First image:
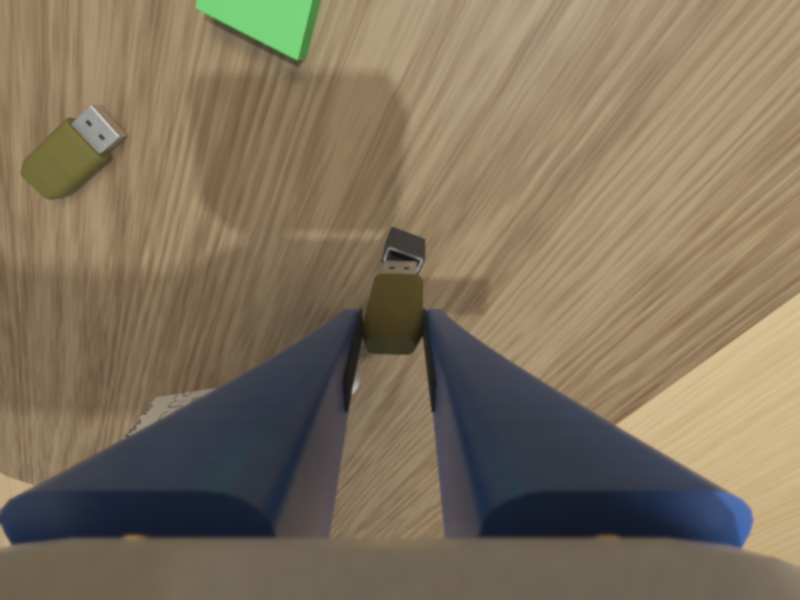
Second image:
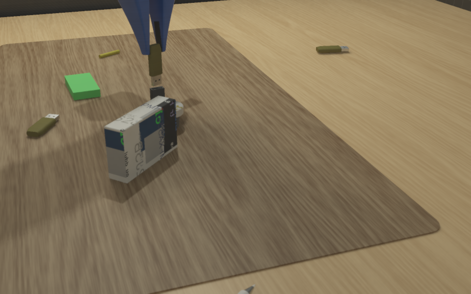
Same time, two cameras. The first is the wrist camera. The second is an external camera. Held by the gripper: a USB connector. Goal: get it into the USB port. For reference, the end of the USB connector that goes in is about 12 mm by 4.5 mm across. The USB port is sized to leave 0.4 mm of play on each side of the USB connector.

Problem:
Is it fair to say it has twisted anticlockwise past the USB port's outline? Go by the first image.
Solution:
Yes

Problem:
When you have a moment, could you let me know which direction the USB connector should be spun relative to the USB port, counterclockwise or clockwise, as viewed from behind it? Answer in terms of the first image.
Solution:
Clockwise

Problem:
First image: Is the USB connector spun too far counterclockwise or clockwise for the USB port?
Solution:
Counterclockwise

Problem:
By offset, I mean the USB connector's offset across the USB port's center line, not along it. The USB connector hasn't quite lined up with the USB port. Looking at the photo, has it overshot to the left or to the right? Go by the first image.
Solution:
It has overshot to the left.

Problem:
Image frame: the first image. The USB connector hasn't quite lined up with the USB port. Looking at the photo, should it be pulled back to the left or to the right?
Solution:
It should be pulled back to the right.

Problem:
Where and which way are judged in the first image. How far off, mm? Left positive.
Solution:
0.7 mm
